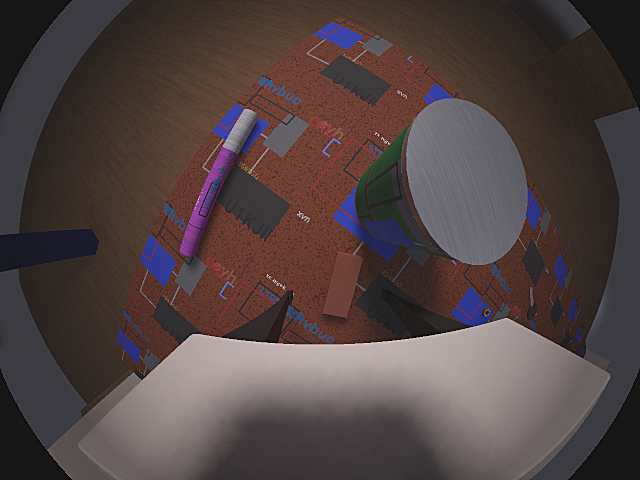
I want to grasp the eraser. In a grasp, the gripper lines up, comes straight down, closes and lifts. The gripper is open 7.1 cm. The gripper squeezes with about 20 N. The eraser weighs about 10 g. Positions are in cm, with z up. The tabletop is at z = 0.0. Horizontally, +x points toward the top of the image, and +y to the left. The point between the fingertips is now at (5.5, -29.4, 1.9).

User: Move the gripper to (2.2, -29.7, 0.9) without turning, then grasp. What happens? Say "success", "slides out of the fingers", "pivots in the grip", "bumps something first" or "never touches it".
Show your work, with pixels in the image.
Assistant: Open fingertips: (299, 325) and (379, 323)
Their height above the table: 0.9 cm
Way in: clear.
Between the pads: nothing. They close 0.5 cm to the side of it.
Answer: never touches it
